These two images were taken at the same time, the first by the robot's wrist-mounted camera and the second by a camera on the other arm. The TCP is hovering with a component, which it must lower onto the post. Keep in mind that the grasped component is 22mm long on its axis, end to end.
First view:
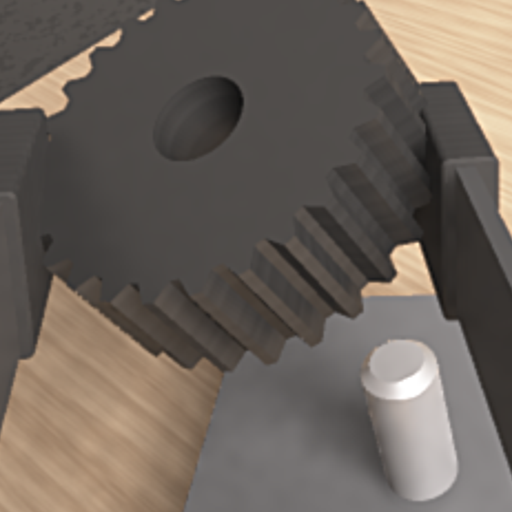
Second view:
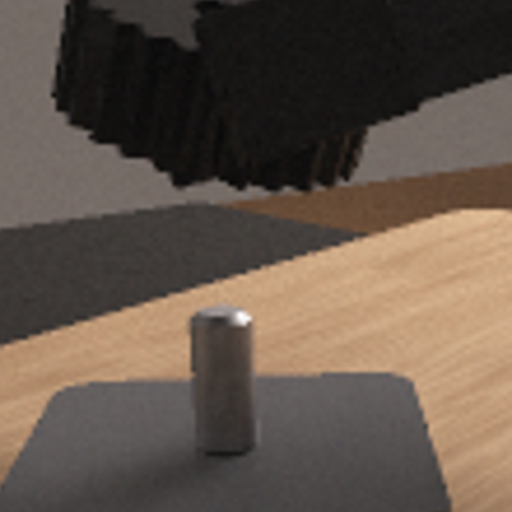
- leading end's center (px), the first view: [266, 194]
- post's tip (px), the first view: [396, 361]
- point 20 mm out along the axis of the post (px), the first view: [377, 278]
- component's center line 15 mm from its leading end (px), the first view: [220, 143]
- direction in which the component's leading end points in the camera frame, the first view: [0.39, 0.61, 0.69]
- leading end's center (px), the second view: [207, 126]
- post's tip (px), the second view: [220, 310]
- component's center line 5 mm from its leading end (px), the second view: [212, 101]
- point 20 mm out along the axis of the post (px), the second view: [215, 216]
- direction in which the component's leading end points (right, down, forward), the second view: [-0.24, 0.82, 0.52]
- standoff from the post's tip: 39.5 mm
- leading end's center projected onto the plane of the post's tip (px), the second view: [218, 326]
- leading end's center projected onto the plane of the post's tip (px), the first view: [314, 363]

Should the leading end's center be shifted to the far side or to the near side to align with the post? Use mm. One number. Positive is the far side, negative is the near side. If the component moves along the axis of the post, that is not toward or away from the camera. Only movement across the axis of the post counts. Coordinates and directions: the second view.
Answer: 14.7

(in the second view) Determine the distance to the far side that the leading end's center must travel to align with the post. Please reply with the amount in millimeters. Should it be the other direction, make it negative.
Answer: 14.7

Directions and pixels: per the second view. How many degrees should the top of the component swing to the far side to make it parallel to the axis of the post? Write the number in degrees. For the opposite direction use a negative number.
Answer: 14

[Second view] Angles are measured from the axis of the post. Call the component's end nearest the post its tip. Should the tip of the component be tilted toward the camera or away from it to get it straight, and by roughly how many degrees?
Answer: Toward the camera, 14°

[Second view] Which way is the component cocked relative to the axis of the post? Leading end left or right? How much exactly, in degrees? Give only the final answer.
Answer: 15° left

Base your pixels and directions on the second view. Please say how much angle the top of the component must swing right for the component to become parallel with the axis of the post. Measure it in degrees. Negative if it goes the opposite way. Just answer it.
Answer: -15
